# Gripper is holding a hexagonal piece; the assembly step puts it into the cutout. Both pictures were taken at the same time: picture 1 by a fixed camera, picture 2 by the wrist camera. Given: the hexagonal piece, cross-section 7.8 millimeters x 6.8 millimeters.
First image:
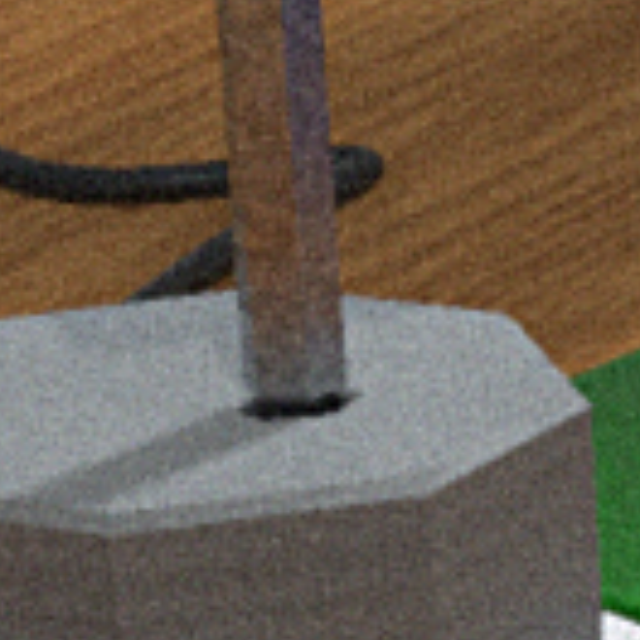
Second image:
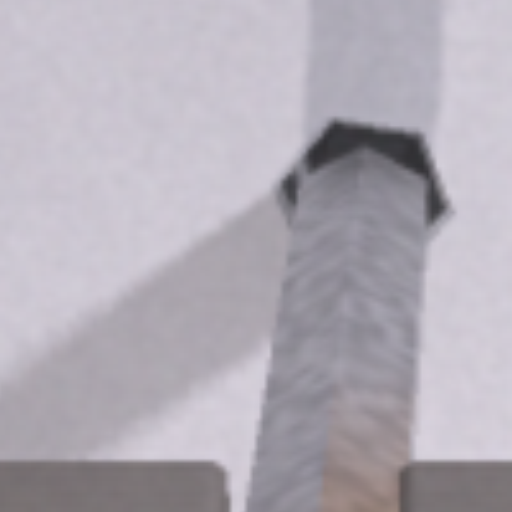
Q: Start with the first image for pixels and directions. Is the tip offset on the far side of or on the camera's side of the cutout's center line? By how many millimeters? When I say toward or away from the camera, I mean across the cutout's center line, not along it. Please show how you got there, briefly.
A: The first image: tip at (295, 386), cutout at (294, 401)
The second image: tip at (364, 213), cutout at (362, 199)
Let g be the gap along the axis, d the offset away from the first image's camera, and s the offset to the right in the first image
s ≈ 0.2 mm
In the first image it looks 1.1 mm out along the axis: 0.96 g + 0.29 d = 1.1
In the second image it looks 0.7 mm out along the axis: 0.4 g - 0.91 d + 0.09 s = 0.7
Solving: g = 1.2 mm, d = -0.2 mm
Final answer: camera's side, 0.2 mm
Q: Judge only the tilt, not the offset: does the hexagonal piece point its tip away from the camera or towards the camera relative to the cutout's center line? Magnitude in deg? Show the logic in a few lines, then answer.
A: If it were straight, the hexagonal piece would be seen about 73° from end-on
It's seen about 73° from end-on
Its rear end leans 73 - 73 = 0°
Final answer: 0°
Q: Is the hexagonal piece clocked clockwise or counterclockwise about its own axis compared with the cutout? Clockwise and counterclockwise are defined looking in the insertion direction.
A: clockwise
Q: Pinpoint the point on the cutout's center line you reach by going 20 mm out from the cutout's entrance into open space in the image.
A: (275, 134)
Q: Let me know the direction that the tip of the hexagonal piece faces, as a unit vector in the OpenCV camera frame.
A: [0.08, 0.95, 0.30]
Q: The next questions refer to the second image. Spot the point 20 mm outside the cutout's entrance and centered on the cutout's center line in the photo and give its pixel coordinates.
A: (343, 366)
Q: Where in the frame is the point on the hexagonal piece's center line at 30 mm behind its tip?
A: (333, 486)
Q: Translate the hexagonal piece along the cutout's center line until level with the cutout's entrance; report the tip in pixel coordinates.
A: (365, 204)
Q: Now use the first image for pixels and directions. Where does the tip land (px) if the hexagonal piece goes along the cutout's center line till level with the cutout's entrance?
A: (296, 401)
